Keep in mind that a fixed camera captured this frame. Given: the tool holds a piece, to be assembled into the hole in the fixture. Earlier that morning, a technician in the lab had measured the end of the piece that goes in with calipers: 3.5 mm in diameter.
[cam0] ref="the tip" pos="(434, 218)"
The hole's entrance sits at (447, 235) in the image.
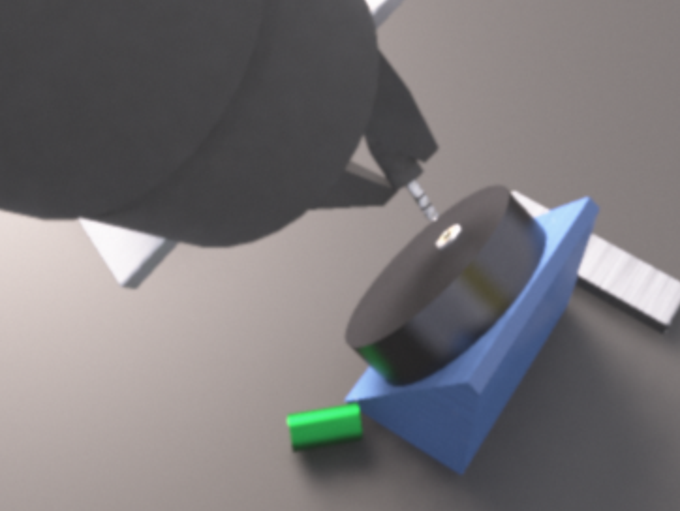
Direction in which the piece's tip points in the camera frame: [0.53, 0.82, 0.20]
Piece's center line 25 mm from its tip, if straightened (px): (375, 158)
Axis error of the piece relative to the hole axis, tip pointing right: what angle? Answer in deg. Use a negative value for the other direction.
-10
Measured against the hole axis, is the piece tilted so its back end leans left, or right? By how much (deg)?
Right, 10°
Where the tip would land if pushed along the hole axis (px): (449, 234)
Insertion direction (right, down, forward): [0.67, 0.72, 0.18]
